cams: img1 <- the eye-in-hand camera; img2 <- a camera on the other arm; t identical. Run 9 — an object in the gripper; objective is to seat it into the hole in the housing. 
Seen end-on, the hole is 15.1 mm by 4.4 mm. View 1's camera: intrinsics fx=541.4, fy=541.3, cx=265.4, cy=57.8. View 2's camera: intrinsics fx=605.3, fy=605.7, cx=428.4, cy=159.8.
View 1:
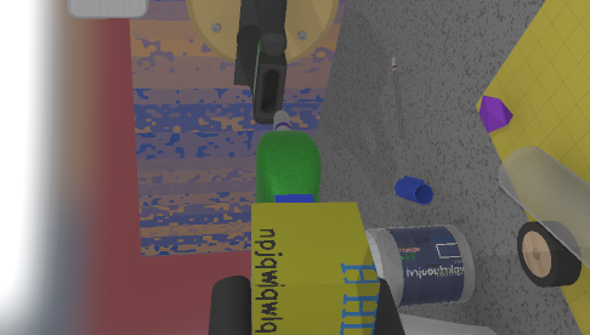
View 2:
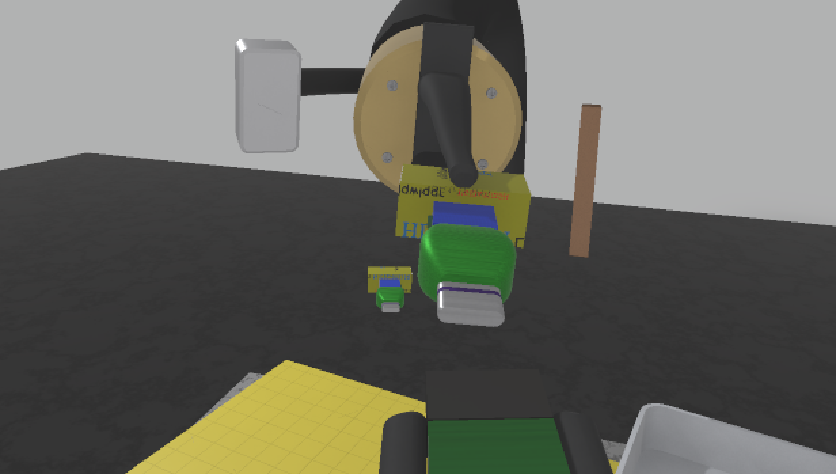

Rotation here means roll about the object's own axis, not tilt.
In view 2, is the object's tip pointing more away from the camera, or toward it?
Toward

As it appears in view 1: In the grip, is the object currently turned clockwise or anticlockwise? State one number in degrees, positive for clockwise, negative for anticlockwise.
0
